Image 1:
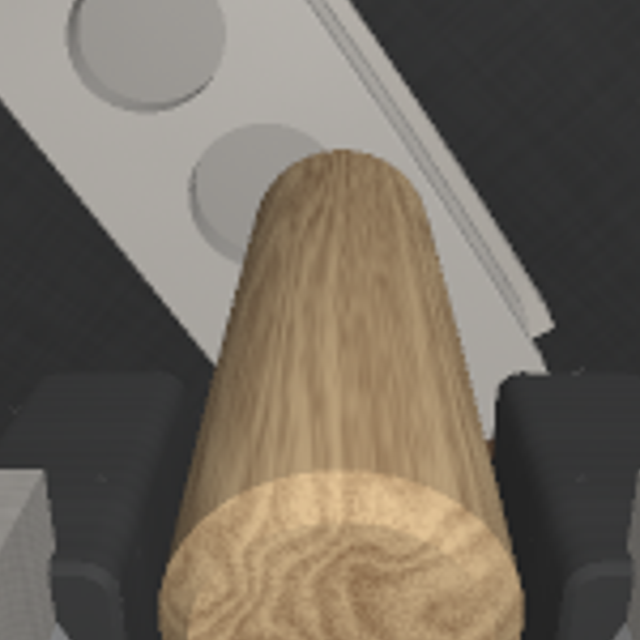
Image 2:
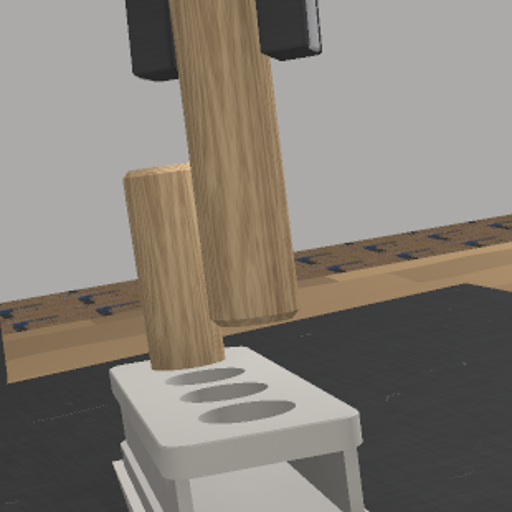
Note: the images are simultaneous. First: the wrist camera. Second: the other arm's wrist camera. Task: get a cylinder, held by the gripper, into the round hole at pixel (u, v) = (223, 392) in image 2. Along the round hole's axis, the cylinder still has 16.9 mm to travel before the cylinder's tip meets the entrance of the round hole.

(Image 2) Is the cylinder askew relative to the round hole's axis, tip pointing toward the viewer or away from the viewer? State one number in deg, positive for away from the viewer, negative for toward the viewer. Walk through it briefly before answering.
If it were straight, the cylinder would be seen about 83° from end-on
It's seen about 85° from end-on
Its tail end leans 85 - 83 = 2° away from the viewer, so its tip points toward the viewer
Answer: -2
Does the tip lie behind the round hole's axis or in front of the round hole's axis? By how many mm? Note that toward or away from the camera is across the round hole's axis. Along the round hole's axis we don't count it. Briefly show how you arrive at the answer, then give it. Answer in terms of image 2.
Image 2: tip at (256, 321), round hole at (223, 392)
Image 1: tip at (341, 229), round hole at (265, 197)
Let g be the gap along the axis, d the offset away from image 2's camera, and s the offset to the right in image 2
s ≈ 10.4 mm
In image 2 it looks 16.0 mm out along the axis: 0.98 g + 0.18 d = 16.0
In image 1 it looks 2.0 mm out along the axis: 0.31 g - 0.76 d - 0.57 s = 2.0
Solving: g = 17.0 mm, d = -3.5 mm
Answer: in front, 3.5 mm
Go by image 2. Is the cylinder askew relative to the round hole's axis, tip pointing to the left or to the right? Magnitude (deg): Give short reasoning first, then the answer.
Tip at (256, 321)
50 mm back along its center line: (230, 115)
If it were straight, that would be at (227, 115)
The difference has a component of 2.7 px to the right
At about 4.19 px/mm, that's 2.7 / 4.19 = 0.6 mm
Its tail end leans asin(0.6 / 50) = 1° that way, so its tip points to the left
Answer: left, 1°
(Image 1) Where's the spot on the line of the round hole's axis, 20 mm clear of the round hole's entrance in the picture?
(255, 244)
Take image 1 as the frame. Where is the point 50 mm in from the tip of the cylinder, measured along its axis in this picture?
(341, 405)
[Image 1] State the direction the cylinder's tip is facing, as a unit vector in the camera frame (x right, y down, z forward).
[0.00, -0.55, 0.84]
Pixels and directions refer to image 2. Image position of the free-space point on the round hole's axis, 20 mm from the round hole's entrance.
(212, 313)
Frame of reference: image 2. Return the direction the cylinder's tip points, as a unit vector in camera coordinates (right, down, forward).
[0.12, 0.98, 0.13]
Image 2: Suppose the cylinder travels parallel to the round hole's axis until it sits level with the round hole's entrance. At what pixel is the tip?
(265, 388)
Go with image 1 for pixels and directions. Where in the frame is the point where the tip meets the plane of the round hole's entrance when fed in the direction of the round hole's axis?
(341, 191)
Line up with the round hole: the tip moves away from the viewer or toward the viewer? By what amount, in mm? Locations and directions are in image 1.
away, 2.2 mm
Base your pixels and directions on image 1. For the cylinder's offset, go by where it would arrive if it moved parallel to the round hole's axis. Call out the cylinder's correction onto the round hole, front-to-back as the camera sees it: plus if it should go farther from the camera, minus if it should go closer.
+2.2 mm
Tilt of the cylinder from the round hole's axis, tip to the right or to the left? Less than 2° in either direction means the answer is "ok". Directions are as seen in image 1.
ok
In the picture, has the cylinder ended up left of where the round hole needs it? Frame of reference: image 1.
No
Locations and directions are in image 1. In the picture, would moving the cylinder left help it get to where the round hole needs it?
Yes
